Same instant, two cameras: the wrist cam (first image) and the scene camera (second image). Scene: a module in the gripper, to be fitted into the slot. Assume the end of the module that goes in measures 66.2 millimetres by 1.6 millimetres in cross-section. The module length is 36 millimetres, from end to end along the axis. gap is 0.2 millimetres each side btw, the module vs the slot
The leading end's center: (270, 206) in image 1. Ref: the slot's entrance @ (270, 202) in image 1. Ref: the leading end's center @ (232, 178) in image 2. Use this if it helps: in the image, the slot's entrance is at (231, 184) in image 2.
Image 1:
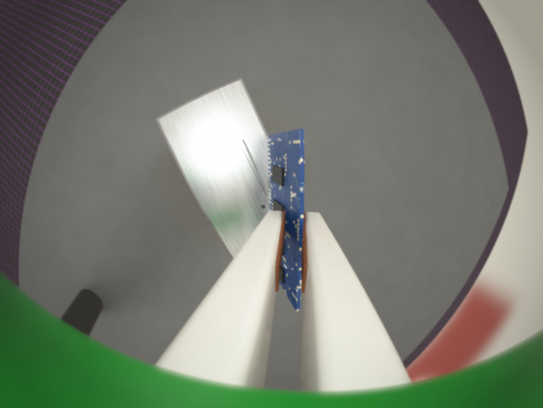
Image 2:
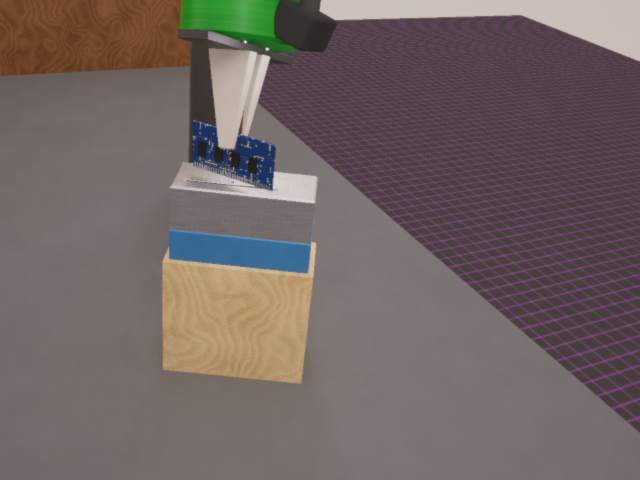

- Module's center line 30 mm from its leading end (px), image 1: (294, 228)
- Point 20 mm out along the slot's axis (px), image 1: (282, 215)
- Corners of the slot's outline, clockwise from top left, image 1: (240, 143), (244, 141), (295, 252), (292, 253)
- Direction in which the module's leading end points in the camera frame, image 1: [-0.28, -0.24, 0.93]
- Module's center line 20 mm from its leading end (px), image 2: (233, 153)
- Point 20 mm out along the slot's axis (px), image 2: (232, 159)
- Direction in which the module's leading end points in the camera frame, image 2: [-0.10, 0.84, 0.54]
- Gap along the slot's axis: 4.8 mm
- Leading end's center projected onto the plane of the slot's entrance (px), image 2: (231, 184)
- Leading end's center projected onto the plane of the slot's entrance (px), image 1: (268, 204)
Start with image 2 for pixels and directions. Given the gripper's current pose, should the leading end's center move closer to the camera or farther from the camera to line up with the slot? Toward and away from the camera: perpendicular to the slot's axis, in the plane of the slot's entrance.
Closer
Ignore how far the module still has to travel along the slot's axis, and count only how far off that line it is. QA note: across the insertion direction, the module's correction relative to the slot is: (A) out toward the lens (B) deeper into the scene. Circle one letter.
A
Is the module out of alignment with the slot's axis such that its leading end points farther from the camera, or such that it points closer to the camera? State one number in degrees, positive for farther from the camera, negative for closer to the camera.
2.9
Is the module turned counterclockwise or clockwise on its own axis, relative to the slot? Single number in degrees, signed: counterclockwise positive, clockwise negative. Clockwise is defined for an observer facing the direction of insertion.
-23.4
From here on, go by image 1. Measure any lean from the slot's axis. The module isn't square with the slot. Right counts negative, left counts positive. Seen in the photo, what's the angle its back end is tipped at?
-2.7°
